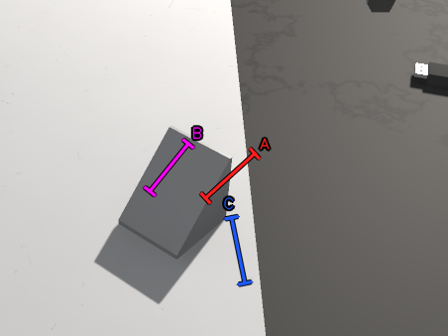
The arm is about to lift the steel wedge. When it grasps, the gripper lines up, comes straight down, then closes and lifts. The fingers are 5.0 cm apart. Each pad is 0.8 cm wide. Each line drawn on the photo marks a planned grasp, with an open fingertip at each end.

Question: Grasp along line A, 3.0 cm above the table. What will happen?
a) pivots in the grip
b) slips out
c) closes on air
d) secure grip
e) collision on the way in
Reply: a
